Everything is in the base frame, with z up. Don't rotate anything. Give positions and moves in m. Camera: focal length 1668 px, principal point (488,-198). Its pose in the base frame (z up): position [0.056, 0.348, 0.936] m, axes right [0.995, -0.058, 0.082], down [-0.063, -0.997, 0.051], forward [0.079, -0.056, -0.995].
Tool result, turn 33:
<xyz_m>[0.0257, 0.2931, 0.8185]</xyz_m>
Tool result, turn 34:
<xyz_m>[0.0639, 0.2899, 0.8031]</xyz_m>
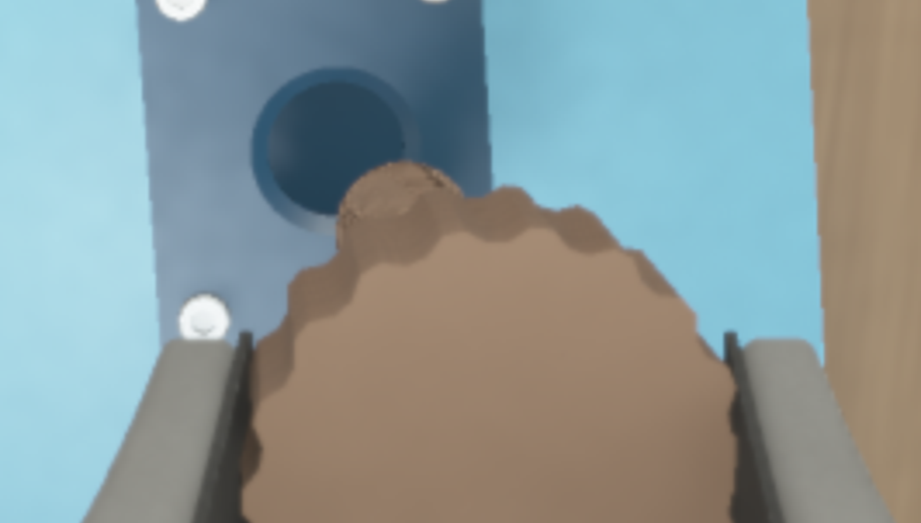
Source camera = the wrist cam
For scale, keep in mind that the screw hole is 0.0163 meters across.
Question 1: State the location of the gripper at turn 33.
[0.0257, 0.2931, 0.8185]
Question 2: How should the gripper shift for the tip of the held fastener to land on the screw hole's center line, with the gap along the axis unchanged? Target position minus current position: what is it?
[-0.0072, 0.0076, 0.0000]
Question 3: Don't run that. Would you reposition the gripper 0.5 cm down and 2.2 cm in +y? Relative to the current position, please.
[0.0000, 0.0220, -0.0050]
